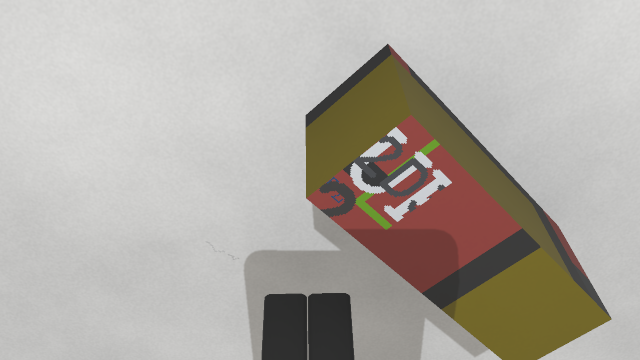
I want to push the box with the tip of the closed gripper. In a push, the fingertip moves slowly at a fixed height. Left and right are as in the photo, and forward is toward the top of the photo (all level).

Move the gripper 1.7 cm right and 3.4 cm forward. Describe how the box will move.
It slides, and turns clockwise by about 30° (seen from above).

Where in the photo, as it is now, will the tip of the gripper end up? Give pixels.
(391, 183)

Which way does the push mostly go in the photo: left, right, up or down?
up

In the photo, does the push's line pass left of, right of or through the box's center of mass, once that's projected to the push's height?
Left of it
